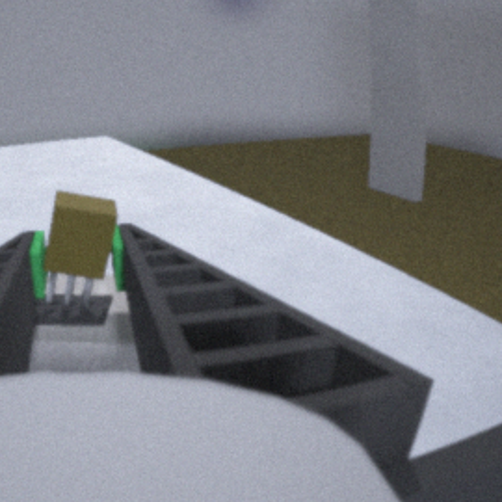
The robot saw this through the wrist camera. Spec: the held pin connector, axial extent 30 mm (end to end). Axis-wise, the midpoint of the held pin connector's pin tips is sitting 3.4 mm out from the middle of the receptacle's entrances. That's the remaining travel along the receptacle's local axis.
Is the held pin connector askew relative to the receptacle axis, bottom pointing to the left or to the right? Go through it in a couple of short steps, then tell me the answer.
Bottom at (67, 297)
20 mm back along its center line: (79, 235)
If it were straight, that would be at (60, 231)
The difference has a component of 18.2 px to the right
At about 3.73 px/mm, that's 18.2 / 3.73 = 4.9 mm
Its tail end leans asin(4.9 / 20) = 14° that way, so its bottom points to the left
=> left

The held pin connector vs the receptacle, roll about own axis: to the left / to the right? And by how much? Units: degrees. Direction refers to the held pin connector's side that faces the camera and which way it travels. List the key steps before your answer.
Across its bottom, its midline runs from (47, 294) to (87, 300)
Matched to the receptacle, that would run from (48, 292) to (87, 303)
So it's rolled about 12° to the right
=> right, 12°

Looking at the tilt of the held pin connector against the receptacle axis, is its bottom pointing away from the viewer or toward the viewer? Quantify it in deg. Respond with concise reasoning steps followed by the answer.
If it were straight, the held pin connector would be seen about 65° from end-on
It's seen about 57° from end-on
Its tail end leans 65 - 57 = 8° toward the viewer, so its bottom points away from the viewer
=> away, 8°
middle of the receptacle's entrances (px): (69, 307)
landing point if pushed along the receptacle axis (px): (68, 308)
